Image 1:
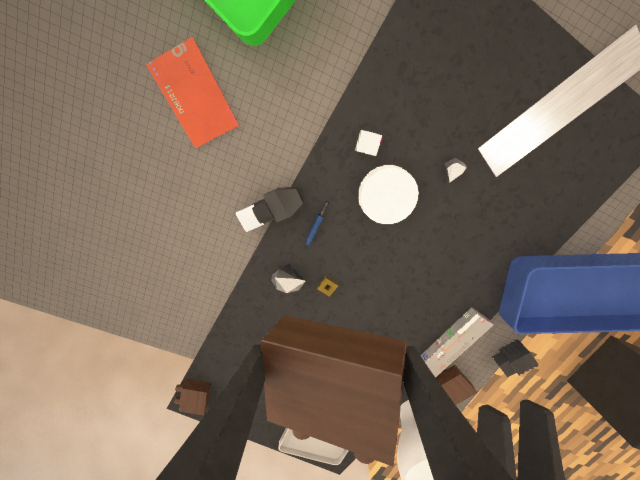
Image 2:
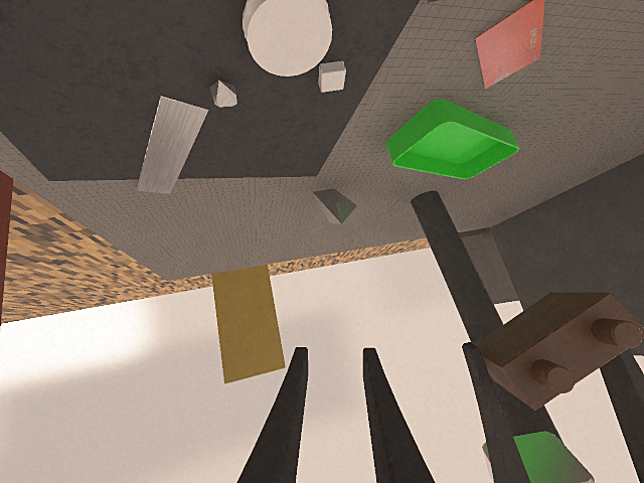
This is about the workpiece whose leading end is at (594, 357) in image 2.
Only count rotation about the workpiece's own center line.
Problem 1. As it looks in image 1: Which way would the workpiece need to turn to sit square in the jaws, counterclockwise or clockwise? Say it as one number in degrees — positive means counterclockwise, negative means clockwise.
19

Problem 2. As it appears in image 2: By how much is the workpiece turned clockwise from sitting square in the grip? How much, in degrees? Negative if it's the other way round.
-19

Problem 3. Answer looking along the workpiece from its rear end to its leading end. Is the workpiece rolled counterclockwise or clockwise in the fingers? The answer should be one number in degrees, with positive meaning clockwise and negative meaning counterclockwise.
19

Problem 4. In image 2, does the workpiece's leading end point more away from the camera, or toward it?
toward

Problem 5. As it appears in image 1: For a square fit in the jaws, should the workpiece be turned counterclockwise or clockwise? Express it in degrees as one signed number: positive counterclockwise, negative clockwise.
19
